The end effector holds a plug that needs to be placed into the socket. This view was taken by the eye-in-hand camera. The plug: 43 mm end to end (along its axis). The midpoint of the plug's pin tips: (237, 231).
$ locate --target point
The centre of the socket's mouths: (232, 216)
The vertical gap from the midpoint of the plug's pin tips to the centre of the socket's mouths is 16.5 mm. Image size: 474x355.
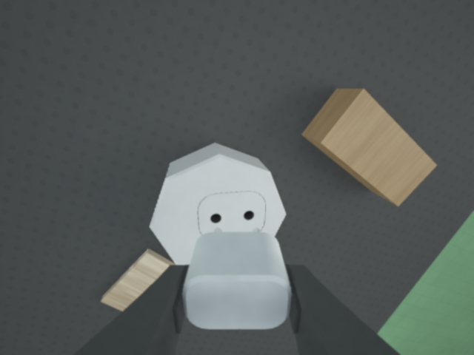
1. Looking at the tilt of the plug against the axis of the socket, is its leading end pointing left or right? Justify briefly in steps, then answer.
Leading end at (237, 231)
30 mm back along its center line: (237, 275)
If it were straight, that would be at (250, 276)
The difference has a component of 13.1 px left
At about 2.66 px/mm, that's 13.1 / 2.66 = 4.9 mm
Its back end leans asin(4.9 / 30) = 9° that way, so its leading end points right
So: right
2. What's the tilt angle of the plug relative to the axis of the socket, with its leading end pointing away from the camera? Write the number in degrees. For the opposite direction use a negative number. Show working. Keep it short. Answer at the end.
Leading end at (237, 231)
30 mm back along its center line: (237, 275)
If it were straight, that would be at (250, 276)
The difference has a component of 3.7 px towards the camera
At about 1.99 px/mm, that's 3.7 / 1.99 = 1.9 mm
Its back end leans asin(1.9 / 30) = 4° that way, so its leading end points away from the camera
So: 4
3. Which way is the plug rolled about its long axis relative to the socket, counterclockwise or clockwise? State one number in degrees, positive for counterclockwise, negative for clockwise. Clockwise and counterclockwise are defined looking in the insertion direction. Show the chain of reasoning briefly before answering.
Across its leading end, its midline runs from (213, 231) to (260, 231)
Matched to the socket, that would run from (213, 231) to (260, 231)
So it's rolled about 0°
So: 0
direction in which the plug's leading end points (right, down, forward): [0.00, -0.34, 0.94]
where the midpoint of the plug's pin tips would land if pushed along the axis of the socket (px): (231, 214)
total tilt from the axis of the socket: 10°
